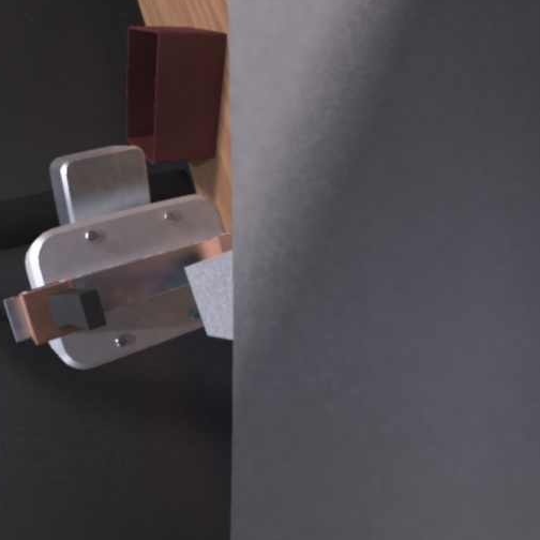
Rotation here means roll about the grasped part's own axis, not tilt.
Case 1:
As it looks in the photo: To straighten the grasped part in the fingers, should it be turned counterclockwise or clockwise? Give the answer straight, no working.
Clockwise
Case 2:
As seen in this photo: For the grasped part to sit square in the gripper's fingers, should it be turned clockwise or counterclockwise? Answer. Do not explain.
Clockwise
